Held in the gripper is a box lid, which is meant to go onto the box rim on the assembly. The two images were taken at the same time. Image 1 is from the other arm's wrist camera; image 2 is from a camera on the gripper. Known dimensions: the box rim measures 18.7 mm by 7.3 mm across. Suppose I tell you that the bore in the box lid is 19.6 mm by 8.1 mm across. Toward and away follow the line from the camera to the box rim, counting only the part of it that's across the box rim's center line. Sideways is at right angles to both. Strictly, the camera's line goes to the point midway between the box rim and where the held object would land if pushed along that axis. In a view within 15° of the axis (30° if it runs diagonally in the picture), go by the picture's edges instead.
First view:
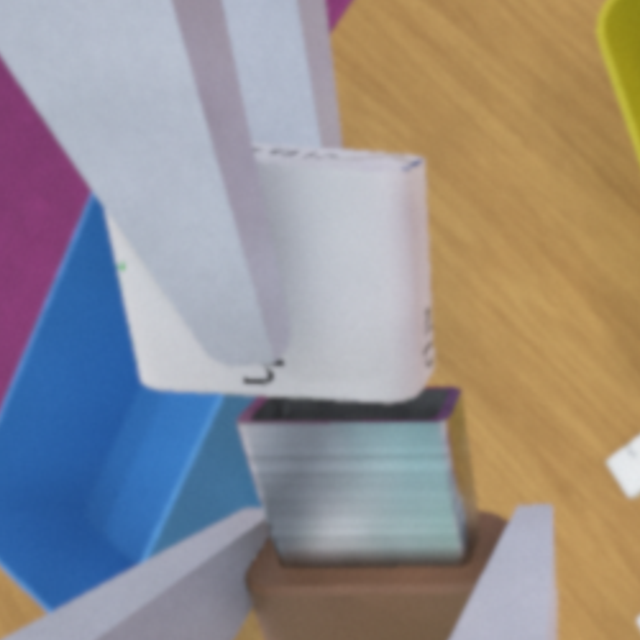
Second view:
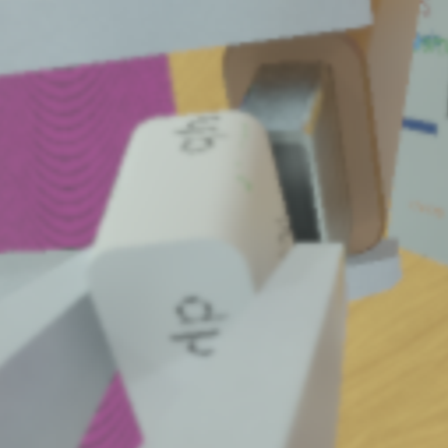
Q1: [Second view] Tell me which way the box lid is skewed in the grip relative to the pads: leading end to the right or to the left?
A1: Left

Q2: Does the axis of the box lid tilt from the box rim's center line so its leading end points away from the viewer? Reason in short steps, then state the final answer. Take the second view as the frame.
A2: If it were straight, the box lid would be seen about 32° from end-on
It's seen about 35° from end-on
Its back end leans 35 - 32 = 3° away from the viewer, so its leading end points toward the viewer
Answer: No

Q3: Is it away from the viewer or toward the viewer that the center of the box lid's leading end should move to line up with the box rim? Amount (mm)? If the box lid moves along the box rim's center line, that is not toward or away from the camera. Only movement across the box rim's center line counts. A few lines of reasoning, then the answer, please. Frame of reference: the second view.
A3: The second view: leading end at (225, 228), box rim at (282, 228)
The first view: leading end at (296, 375), box rim at (352, 404)
Let g be the gap along the axis, d the offset away from the second view's camera, and s the offset to the right in the second view
s ≈ -4.4 mm
In the second view it looks 1.3 mm out along the axis: 0.51 g + 0.86 d + 0.04 s = 1.3
In the first view it looks 3.2 mm out along the axis: 0.91 g - 0.3 d + 0.28 s = 3.2
Solving: g = 4.5 mm, d = -1.0 mm
Answer: Away, 1.0 mm

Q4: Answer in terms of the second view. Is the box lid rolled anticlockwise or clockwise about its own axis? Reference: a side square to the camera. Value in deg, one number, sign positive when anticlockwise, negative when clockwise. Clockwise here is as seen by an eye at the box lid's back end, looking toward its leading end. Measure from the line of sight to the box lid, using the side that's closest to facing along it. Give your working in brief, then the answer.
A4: Across its leading end, its midline runs from (160, 236) to (288, 221)
Square to the camera, that would run from (159, 216) to (288, 240)
So it's rolled about 21° anticlockwise
Answer: 21

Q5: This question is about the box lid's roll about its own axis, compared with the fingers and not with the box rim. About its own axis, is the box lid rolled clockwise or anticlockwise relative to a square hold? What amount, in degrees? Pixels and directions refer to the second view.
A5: Anticlockwise, 3 deg

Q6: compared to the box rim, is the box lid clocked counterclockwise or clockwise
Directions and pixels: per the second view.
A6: counterclockwise

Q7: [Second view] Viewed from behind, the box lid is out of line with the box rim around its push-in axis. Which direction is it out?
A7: Counterclockwise

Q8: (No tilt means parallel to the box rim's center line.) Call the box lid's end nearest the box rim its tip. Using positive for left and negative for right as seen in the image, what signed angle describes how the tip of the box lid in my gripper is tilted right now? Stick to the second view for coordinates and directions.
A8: 6°

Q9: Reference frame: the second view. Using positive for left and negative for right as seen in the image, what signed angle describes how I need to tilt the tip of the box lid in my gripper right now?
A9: -6°

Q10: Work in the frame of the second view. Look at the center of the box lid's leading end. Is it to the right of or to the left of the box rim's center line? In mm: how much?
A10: Left, 4.4 mm

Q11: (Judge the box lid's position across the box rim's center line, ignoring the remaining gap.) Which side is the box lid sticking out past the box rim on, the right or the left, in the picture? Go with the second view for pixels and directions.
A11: left
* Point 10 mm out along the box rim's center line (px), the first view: (329, 297)
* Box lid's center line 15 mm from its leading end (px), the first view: (273, 188)
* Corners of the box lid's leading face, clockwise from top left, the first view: (129, 390), (188, 347), (439, 362), (415, 405)
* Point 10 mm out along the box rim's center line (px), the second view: (263, 290)
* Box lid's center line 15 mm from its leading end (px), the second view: (202, 345)
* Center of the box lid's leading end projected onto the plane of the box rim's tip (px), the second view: (235, 203)
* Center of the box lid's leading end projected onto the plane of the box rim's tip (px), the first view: (308, 423)
